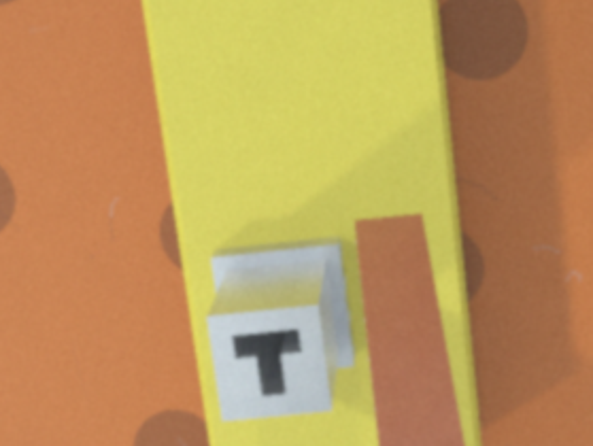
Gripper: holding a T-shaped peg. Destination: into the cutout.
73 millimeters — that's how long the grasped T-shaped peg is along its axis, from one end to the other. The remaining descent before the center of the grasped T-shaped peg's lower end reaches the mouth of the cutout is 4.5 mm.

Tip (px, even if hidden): (390, 242)
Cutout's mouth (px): (269, 363)
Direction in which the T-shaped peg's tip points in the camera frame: [-0.03, -0.55, 0.83]
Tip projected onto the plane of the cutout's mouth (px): (390, 234)

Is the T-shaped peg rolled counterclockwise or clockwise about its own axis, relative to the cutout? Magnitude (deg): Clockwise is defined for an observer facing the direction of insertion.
2° clockwise

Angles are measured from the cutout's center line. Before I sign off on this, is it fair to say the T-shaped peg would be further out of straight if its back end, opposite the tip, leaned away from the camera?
Yes

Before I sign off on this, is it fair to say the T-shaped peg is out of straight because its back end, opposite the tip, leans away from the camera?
Yes

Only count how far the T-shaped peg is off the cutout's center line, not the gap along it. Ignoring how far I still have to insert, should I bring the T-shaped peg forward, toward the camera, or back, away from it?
I should bring it back.

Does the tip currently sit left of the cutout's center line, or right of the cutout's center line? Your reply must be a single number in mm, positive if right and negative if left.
12.6

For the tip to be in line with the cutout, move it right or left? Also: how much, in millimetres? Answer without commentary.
12.6 mm left

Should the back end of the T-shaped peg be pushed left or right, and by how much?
Left, 7°
